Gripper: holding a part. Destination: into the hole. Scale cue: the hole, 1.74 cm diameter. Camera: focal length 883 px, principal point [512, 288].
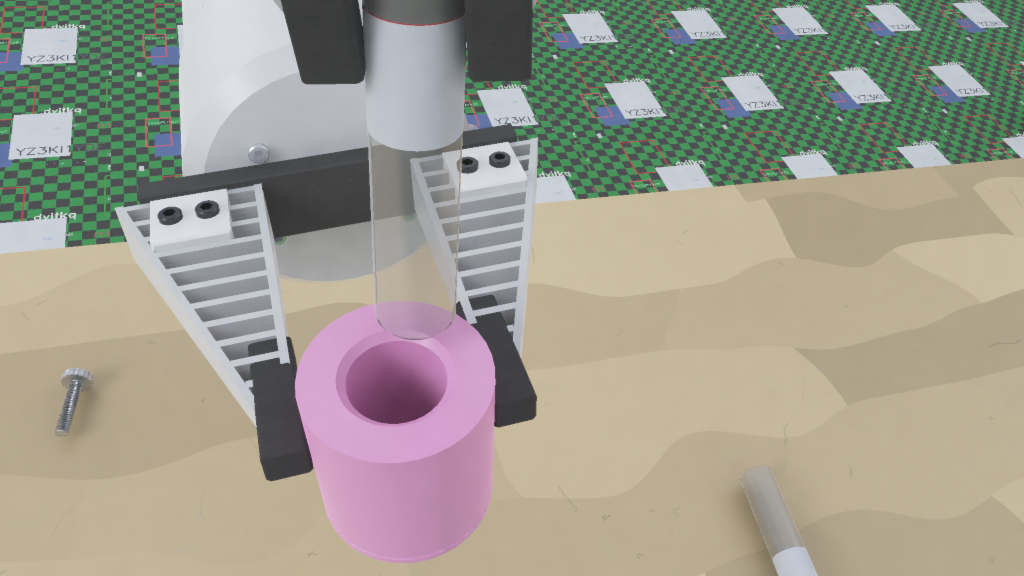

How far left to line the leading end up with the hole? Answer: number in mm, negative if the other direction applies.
4.3
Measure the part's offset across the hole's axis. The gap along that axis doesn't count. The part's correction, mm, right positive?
-4.3 mm
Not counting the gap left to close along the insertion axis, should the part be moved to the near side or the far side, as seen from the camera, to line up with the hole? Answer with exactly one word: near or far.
near
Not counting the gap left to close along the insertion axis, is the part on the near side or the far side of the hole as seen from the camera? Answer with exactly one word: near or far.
far
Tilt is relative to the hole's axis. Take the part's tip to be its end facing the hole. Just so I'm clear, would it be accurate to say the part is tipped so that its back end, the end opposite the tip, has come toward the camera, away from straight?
No
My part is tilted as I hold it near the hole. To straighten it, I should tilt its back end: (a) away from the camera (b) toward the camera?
b
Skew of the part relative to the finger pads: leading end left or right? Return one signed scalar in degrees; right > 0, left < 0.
-5
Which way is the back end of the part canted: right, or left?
It's canted right.
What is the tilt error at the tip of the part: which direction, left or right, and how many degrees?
Left, 4°
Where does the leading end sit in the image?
[415, 315]
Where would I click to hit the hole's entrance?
[396, 375]
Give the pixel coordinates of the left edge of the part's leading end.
[379, 317]
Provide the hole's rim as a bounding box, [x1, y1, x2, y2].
[344, 336, 446, 418]
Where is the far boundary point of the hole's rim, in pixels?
[392, 336]
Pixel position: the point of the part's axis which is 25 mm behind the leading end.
[415, 194]
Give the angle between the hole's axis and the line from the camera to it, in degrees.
36
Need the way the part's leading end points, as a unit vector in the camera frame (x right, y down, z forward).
[-0.07, 0.76, 0.64]
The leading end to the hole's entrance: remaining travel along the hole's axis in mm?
5.4 mm
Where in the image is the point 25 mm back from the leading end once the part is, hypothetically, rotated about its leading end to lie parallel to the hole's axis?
[407, 209]
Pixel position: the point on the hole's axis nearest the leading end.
[393, 356]
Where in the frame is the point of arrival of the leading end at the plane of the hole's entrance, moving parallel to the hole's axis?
[417, 335]
